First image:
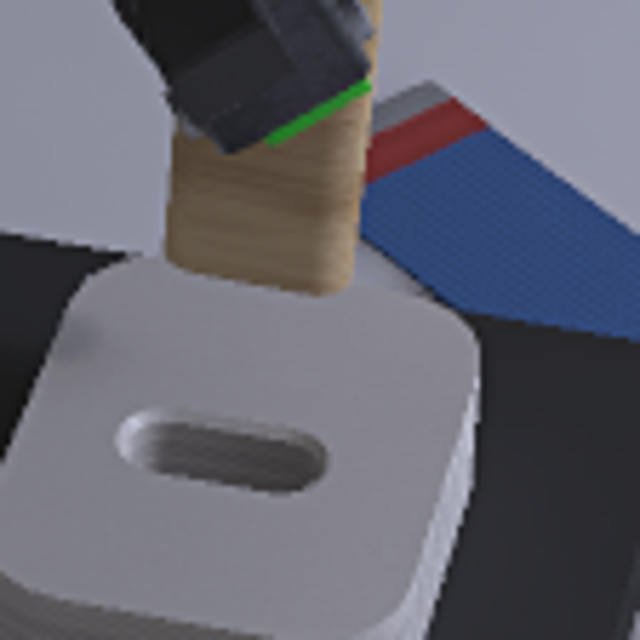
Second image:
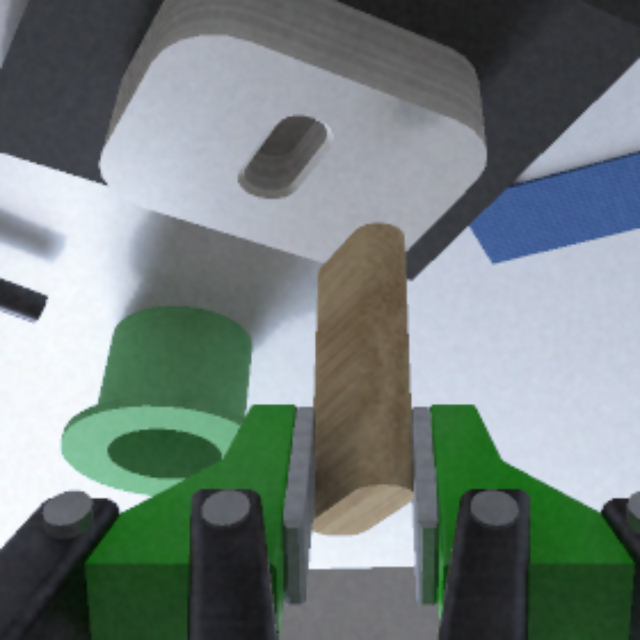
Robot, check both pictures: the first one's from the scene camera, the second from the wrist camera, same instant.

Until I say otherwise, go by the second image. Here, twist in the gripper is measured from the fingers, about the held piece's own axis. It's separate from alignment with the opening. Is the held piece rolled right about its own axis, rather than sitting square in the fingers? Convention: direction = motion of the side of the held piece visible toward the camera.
yes
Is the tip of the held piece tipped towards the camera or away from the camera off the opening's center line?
towards
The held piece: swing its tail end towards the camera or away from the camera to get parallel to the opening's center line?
towards
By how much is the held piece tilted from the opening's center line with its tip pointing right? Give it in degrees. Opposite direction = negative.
-1
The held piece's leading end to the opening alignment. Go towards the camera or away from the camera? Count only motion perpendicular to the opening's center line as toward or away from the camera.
towards
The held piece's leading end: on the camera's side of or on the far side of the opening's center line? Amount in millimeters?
5.2 mm to the far side
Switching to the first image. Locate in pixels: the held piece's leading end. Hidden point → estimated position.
(257, 261)
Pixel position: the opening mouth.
(222, 450)
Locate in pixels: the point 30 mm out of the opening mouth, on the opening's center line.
(233, 183)
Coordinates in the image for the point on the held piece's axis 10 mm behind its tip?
(266, 171)
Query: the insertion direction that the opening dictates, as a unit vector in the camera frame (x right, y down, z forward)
[-0.02, 0.72, 0.69]
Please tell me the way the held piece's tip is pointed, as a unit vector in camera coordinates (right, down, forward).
[-0.06, 0.73, 0.68]
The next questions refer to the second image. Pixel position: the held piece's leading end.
(360, 256)
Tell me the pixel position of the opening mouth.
(284, 159)
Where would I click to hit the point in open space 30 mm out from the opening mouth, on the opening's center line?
(267, 356)
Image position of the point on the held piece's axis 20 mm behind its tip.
(360, 401)
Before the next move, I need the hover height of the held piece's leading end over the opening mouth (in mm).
12.2
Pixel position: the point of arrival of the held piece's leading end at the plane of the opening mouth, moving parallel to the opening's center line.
(361, 185)
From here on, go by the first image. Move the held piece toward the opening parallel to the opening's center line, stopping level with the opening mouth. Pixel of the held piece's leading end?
(253, 366)
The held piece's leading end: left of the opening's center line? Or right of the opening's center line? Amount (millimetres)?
2.4 mm right
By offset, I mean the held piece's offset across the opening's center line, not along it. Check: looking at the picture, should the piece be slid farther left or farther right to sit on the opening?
Farther left
